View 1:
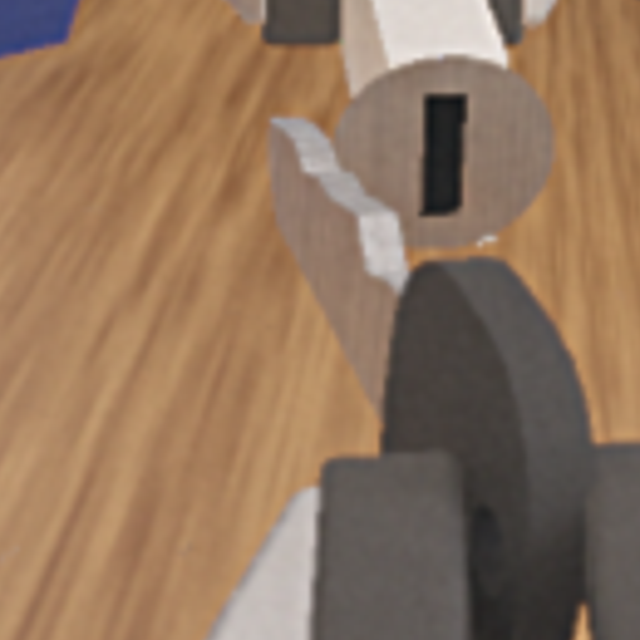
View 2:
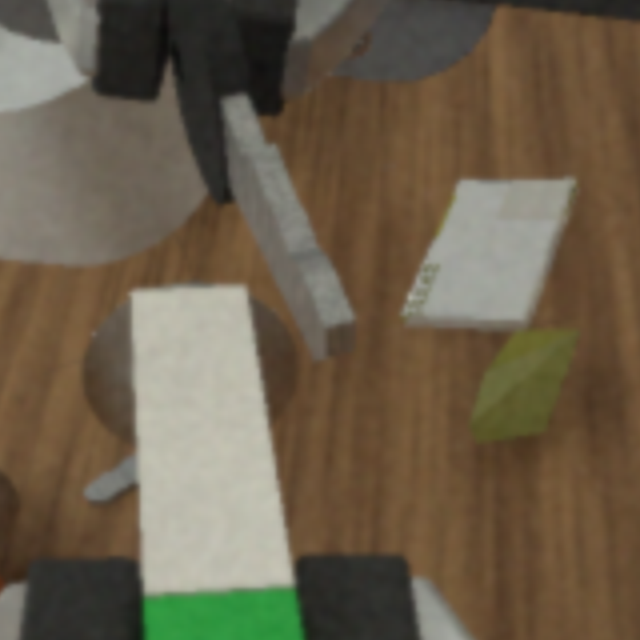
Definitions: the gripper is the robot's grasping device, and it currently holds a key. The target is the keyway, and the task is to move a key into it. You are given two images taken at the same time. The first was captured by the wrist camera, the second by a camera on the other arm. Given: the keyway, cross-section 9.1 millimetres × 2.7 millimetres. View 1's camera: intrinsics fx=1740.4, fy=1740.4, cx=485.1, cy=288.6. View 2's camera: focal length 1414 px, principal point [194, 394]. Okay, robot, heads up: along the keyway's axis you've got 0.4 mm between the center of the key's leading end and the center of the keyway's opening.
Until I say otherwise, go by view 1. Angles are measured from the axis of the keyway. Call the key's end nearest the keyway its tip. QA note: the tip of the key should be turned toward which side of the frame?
Right
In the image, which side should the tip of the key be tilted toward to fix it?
Right
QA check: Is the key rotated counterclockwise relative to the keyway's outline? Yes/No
No
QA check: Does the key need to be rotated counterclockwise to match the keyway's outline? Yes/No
Yes
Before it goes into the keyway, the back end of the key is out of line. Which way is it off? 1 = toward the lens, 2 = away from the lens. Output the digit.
1
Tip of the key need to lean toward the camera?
Yes
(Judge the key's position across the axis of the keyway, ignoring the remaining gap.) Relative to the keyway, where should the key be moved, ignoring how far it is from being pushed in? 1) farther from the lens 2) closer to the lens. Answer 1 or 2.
1
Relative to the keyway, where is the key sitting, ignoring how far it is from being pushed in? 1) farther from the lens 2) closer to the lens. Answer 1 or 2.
2
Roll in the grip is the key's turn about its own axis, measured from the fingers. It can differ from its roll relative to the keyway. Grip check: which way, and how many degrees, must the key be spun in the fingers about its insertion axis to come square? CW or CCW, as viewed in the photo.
CCW 11°
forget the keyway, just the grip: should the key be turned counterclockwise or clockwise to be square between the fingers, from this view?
counterclockwise
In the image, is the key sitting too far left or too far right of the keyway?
Left
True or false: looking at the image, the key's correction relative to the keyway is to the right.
True
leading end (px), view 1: [285, 137]
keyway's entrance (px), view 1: [443, 155]
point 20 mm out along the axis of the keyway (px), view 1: [497, 347]
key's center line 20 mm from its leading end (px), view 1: [381, 304]
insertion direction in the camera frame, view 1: [-0.17, -0.58, 0.80]
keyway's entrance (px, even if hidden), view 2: [190, 374]
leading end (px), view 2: [340, 338]
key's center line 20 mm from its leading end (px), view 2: [258, 179]
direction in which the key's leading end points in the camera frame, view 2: [0.24, 0.64, -0.73]
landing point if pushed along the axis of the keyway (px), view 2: [341, 342]
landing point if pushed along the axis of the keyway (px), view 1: [284, 133]
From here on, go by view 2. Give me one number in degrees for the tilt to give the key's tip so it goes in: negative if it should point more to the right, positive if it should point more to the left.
+10°
